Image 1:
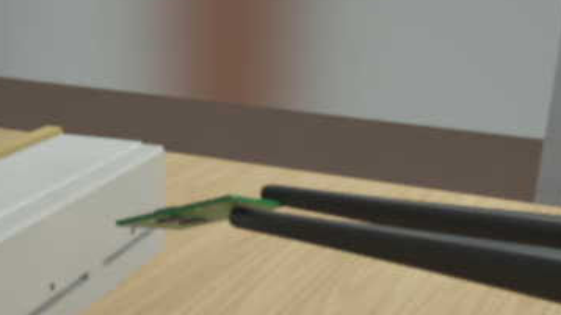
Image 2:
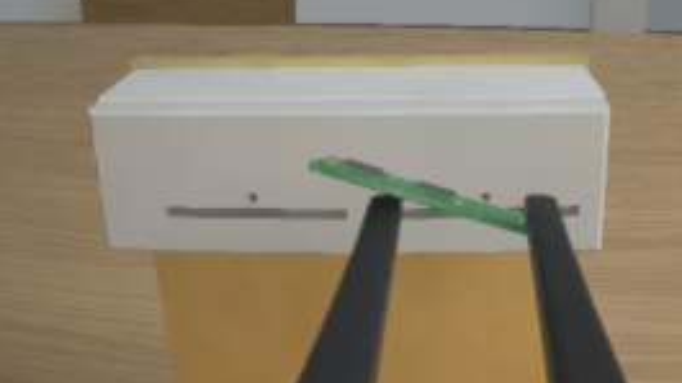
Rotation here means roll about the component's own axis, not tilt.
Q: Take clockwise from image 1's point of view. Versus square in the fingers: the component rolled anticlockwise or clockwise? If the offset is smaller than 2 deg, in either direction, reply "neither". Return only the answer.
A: clockwise
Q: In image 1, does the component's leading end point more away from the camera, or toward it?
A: away
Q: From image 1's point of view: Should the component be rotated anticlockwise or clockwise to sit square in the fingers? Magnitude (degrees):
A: 17 deg anticlockwise
